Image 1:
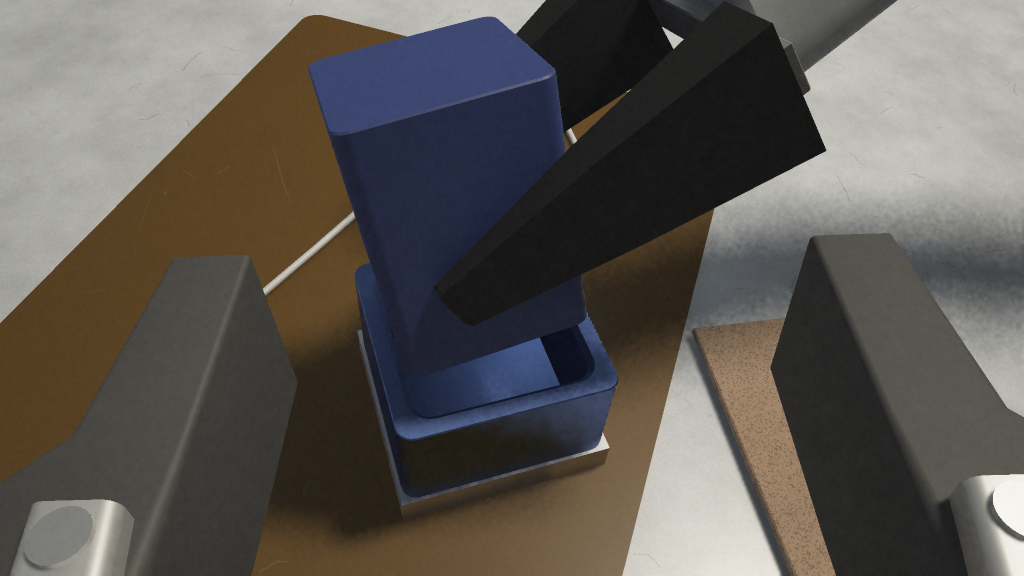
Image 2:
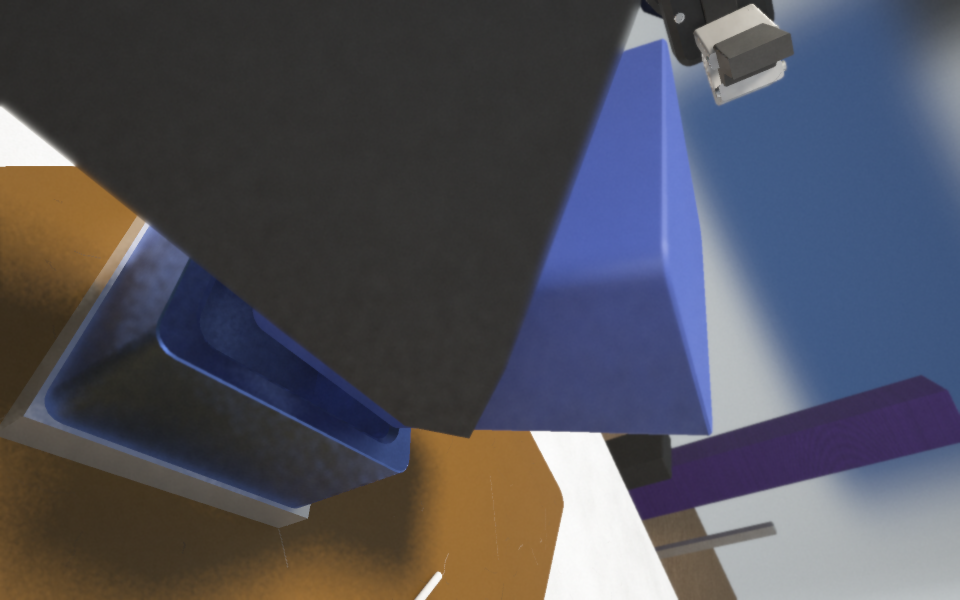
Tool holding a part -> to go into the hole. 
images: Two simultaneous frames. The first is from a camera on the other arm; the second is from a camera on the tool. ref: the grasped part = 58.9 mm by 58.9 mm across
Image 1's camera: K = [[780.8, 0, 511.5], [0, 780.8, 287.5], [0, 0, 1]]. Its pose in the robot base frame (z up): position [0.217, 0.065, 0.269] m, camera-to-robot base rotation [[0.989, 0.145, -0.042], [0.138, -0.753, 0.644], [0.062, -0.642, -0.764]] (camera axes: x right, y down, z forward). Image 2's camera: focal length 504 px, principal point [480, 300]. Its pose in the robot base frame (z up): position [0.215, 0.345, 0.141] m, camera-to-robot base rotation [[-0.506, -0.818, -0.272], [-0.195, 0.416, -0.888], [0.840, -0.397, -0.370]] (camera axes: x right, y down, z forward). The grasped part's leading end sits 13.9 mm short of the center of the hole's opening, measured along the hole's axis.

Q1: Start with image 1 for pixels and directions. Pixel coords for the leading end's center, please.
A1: [476, 298]

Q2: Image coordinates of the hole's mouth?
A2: [481, 323]

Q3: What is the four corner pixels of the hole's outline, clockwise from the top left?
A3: [376, 276], [534, 244], [594, 373], [416, 417]

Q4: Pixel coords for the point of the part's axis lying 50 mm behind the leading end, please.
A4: [445, 165]

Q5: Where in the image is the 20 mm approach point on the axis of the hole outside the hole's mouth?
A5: [483, 285]

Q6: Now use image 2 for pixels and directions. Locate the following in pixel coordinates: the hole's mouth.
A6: [330, 302]

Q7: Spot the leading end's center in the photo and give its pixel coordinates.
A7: [373, 287]

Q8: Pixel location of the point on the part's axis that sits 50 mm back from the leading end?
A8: [546, 263]

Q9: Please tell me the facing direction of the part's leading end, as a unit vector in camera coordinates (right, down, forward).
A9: [-0.88, 0.10, 0.46]

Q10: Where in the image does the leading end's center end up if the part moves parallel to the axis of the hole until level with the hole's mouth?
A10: [336, 307]

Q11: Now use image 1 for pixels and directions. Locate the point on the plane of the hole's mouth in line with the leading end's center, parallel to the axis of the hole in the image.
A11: [475, 324]

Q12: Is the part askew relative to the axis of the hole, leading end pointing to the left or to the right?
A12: Right

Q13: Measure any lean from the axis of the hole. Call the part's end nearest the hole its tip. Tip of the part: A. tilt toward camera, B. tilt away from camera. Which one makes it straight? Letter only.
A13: B

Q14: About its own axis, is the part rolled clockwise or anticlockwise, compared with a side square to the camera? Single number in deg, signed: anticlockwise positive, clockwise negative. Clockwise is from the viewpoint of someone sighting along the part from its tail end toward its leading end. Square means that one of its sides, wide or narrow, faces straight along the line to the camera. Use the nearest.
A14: +7.9

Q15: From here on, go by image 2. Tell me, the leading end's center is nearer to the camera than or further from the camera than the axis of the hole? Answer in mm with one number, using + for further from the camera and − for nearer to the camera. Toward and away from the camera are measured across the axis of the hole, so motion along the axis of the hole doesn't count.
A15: +1.2

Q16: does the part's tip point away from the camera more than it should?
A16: yes

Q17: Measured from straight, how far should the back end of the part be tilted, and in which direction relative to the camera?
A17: 9.3°, away from the camera
